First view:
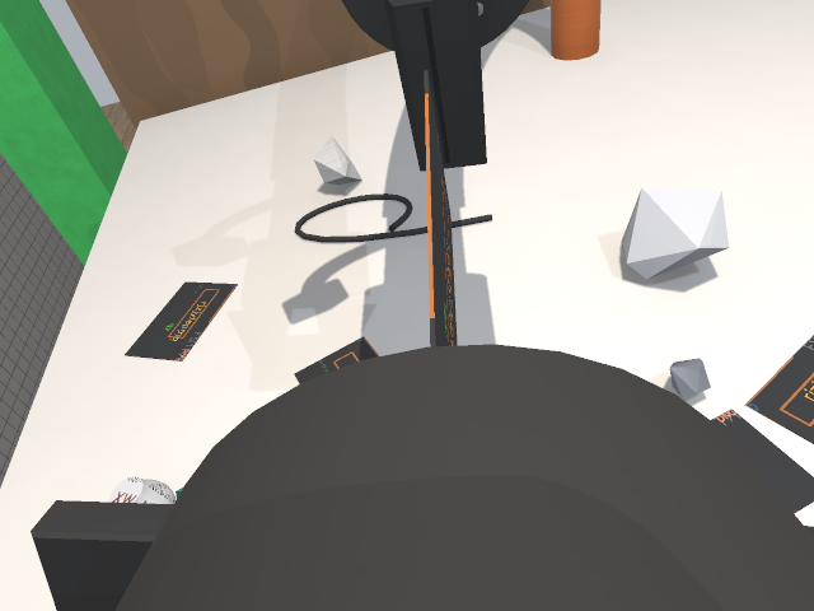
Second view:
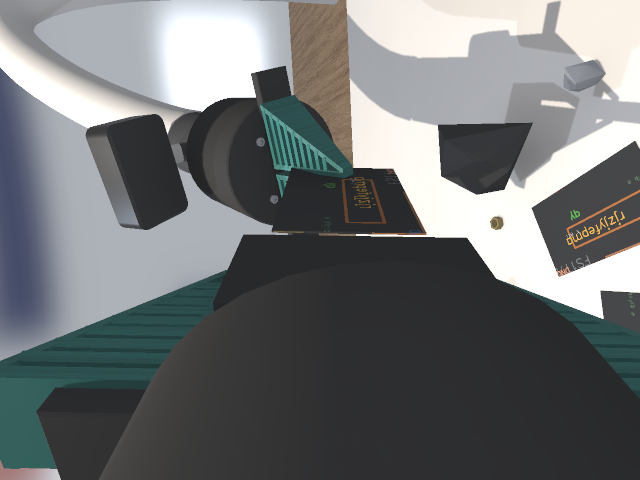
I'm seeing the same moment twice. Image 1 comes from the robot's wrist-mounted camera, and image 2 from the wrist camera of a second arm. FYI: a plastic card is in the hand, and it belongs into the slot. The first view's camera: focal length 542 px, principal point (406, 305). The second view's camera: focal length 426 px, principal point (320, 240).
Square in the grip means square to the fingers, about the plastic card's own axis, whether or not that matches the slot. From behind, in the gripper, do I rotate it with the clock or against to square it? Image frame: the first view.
with
